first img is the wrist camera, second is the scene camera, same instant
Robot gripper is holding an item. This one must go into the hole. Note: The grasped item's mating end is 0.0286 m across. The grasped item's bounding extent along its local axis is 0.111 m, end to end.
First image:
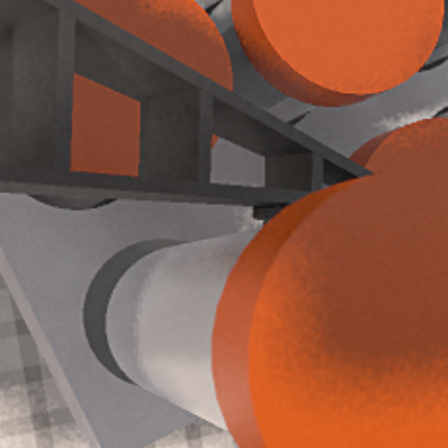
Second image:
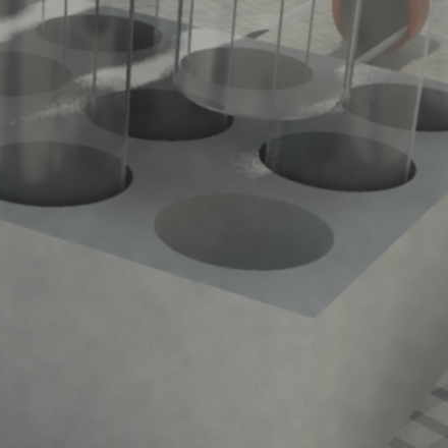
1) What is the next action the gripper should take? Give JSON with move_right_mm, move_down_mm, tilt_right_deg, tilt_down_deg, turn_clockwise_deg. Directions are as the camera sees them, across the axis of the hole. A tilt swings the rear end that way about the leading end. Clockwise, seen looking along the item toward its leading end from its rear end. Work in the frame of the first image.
{"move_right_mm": 0.4, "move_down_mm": -0.9, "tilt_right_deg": 0, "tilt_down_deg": 0, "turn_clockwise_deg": 0}
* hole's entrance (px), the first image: (162,313)
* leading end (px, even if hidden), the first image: (185,321)
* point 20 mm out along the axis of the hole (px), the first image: (181,315)
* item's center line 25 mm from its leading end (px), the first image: (215,325)
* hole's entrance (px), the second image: (244,229)
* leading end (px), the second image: (259,92)
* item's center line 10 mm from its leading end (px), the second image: (264,33)
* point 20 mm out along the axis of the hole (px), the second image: (254,121)
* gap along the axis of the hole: 25.4 mm
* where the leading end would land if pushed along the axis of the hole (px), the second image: (245,232)
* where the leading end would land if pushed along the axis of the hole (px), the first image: (160,317)
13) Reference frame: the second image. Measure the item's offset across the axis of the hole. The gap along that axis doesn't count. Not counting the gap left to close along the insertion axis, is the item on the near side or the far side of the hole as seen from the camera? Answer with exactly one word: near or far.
near
